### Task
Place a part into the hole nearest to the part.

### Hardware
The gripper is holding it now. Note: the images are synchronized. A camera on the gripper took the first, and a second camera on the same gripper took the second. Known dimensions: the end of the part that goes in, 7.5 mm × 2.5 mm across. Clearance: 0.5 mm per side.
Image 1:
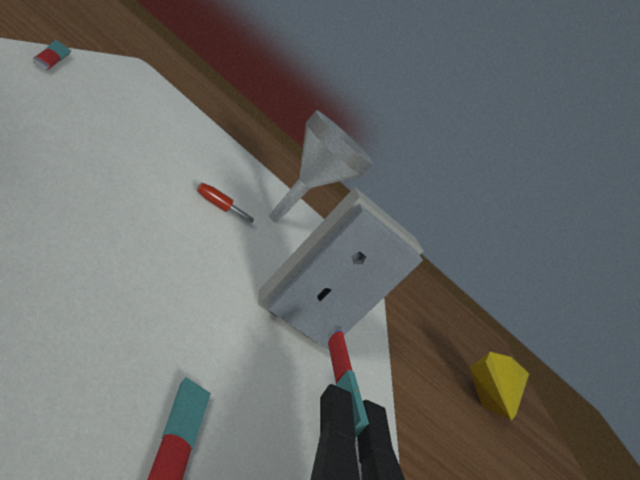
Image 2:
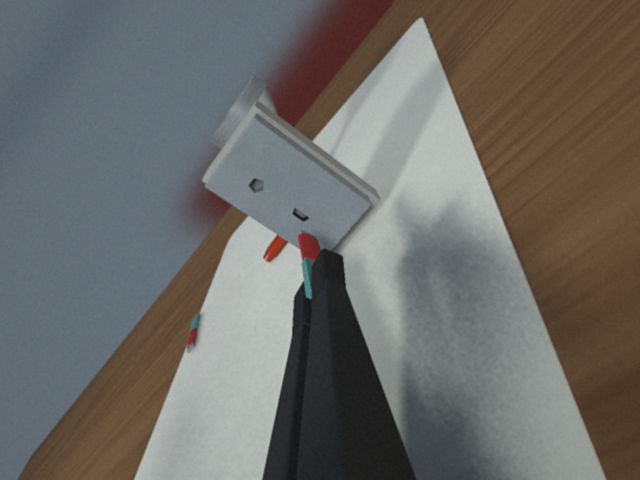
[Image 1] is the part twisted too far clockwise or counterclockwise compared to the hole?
counterclockwise
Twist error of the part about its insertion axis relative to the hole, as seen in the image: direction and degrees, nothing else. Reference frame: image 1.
counterclockwise 10°
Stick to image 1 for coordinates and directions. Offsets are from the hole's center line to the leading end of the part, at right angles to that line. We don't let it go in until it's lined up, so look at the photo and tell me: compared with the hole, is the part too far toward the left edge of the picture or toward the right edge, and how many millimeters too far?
Toward the right edge, 1.9 mm
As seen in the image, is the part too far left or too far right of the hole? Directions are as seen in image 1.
Too far right
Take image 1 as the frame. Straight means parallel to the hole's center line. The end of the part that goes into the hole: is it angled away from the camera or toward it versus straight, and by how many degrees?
Toward the camera, 4°
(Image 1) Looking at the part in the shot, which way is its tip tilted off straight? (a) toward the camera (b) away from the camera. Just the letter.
a
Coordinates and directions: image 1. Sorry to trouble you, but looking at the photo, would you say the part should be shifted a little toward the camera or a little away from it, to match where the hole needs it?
toward
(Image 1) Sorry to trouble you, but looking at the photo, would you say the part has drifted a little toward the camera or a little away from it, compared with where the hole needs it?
away
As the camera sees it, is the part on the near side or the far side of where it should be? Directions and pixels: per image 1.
the far side
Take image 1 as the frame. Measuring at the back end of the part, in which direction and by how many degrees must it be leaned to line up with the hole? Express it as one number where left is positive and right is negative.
+2°
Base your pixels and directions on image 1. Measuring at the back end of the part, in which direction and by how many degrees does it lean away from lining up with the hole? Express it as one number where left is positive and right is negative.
-2°
